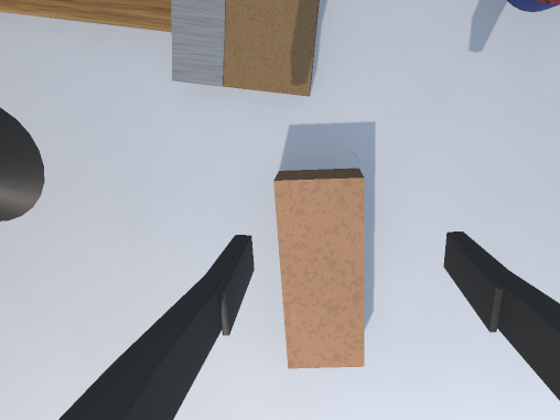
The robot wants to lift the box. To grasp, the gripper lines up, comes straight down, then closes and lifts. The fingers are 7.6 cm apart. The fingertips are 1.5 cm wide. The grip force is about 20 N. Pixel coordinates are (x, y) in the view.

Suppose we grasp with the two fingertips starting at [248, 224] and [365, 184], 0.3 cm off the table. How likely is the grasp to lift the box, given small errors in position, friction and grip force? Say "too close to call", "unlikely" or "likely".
too close to call
